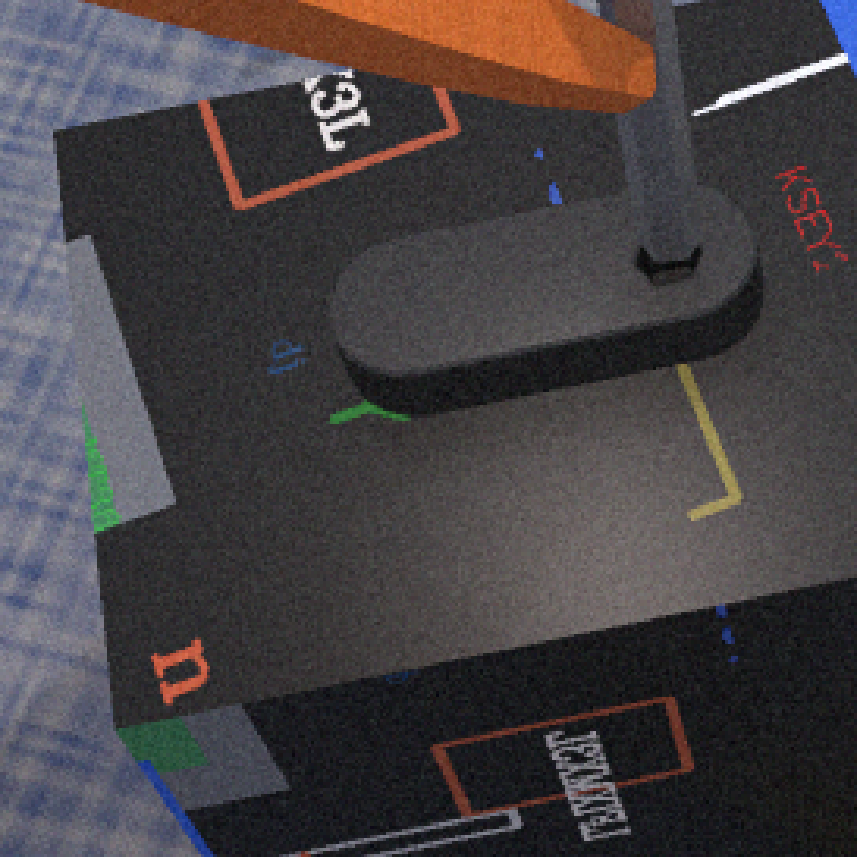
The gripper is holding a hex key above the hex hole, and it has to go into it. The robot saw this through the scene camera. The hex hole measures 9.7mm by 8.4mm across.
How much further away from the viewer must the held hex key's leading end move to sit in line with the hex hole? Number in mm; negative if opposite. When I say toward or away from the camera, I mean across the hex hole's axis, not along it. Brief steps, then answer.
Tip at x=670, y=238, hex hole at x=668, y=255
Gap along the axis ≈ 5.9 mm
Pushed straight in, it lands at x=675, y=260
Its miss has a component of 6.0 px toward the viewer
Scale that way ≈ 6.08 px/mm
Offset = 6.0 / 6.08 = 1.0 mm
Final answer: 1.0

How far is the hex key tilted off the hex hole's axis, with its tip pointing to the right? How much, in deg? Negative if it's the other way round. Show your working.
Tip at x=670, y=238
50 mm back along its center line: x=639, y=32
If it were straight, that would be at x=626, y=33
The difference has a component of 12.5 px to the right
At about 7.96 px/mm, that's 12.5 / 7.96 = 1.6 mm
Its tail end leans asin(1.6 / 50) = 2° that way, so its tip points to the left
Final answer: -2

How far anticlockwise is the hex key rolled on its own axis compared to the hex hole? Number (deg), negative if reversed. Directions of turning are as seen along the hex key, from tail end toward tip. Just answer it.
-6

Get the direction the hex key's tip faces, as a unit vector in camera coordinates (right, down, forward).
[0.03, 0.45, 0.89]
